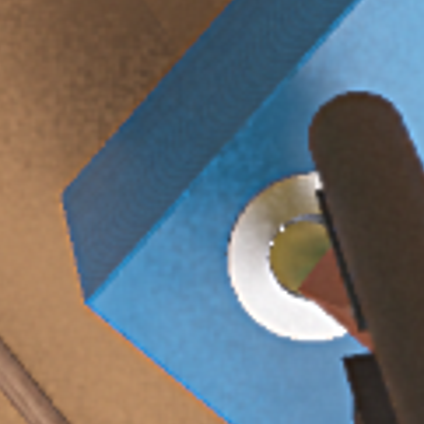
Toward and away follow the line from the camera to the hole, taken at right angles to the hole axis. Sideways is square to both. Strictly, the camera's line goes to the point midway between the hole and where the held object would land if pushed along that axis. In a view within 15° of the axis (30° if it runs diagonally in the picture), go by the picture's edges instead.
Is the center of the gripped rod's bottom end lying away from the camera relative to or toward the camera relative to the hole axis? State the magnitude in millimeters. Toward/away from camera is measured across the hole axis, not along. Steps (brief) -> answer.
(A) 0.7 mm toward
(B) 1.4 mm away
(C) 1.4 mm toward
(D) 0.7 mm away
Tip at [303, 256], hole at [313, 257]
Gap along the axis ≈ 1.9 mm
Pushed straight in, it lands at [300, 251]
Its miss has a component of 11.4 px toward the camera
Scale that way ≈ 8.01 px/mm
Offset = 11.4 / 8.01 = 1.4 mm
=> C

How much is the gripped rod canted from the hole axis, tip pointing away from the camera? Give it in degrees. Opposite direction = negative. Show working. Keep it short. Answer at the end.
Tip at [303, 256]
10 mm back along its center line: [323, 263]
If it were straight, that would be at [319, 283]
The difference has a component of 14.7 px toward the camera
At about 8.4 px/mm, that's 14.7 / 8.4 = 1.7 mm
Its rear end leans asin(1.7 / 10) = 10° that way, so its tip points away from the camera
=> 10

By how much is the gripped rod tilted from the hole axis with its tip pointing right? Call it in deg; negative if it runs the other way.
-9
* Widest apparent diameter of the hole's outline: 91 px
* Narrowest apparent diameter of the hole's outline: 87 px
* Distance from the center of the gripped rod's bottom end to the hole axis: 1.7 mm
